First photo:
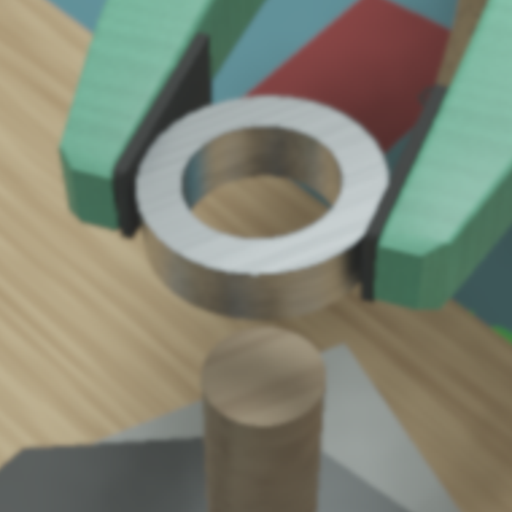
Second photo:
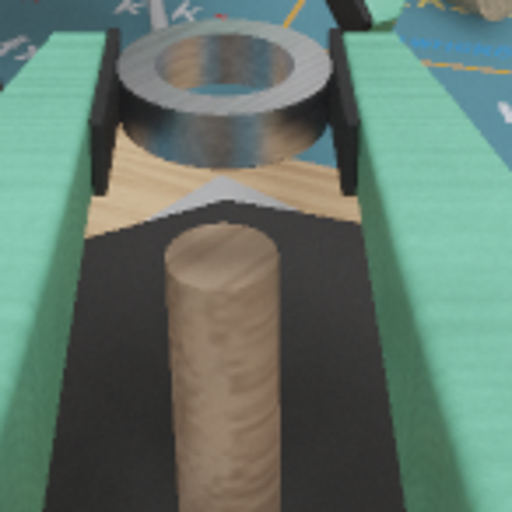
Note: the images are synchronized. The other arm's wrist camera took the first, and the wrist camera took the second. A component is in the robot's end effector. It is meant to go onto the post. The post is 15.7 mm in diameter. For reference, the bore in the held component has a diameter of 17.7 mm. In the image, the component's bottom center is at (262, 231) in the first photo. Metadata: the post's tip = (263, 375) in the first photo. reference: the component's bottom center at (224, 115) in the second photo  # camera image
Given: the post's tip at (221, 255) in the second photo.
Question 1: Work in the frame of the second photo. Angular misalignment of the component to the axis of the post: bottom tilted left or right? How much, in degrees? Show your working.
Bottom at (224, 115)
10 mm back along its center line: (224, 45)
If it were straight, that would be at (222, 45)
The difference has a component of 2.0 px right
At about 7.99 px/mm, that's 2.0 / 7.99 = 0.3 mm
Its rear end leans asin(0.3 / 10) = 2° that way, so its bottom points left
So: left, 2 degrees
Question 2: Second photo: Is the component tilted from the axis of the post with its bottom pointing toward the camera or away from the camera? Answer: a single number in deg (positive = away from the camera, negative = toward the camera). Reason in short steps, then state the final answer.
If it were straight, the component would be seen about 61° from end-on
It's seen about 61° from end-on
Its rear end leans 61 - 61 = 0°
So: 0
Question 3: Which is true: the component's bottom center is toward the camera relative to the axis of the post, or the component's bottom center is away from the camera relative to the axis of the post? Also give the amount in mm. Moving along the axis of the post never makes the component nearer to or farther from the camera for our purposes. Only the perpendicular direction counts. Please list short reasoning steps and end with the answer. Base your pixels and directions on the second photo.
The second photo: bottom at (224, 115), post at (221, 255)
The first photo: bottom at (262, 231), post at (263, 375)
Let g be the gap along the axis, d the offset away from the second photo's camera, and s the offset to the right in the second photo
s ≈ 1.0 mm
In the second photo it looks 17.6 mm out along the axis: 0.82 g + 0.58 d = 17.6
In the first photo it looks 16.0 mm out along the axis: 0.63 g - 0.73 d + 0.26 s = 16.0
Solving: g = 22.8 mm, d = -1.9 mm
So: toward, 1.9 mm
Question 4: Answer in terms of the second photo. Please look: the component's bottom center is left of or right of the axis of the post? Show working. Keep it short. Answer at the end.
Bottom at (224, 115), post at (221, 255)
Gap along the axis ≈ 22.9 mm
Pushed straight on, it lands at (228, 263)
Its miss has a component of 7.0 px right
Scale that way ≈ 7.28 px/mm
Offset = 7.0 / 7.28 = 1.0 mm
So: right
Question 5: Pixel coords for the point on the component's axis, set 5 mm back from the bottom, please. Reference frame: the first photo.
(261, 198)
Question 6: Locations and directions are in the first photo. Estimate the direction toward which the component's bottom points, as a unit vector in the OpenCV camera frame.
[0.07, 0.53, 0.84]
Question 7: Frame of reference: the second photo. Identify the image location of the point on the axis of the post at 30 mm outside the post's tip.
(215, 60)
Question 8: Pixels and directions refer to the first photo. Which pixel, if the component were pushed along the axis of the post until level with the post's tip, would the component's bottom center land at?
(261, 362)
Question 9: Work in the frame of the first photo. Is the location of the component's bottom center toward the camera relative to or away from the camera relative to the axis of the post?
away
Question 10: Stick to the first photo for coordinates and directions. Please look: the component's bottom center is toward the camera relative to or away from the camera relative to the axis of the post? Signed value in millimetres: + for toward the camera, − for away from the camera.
-2.1
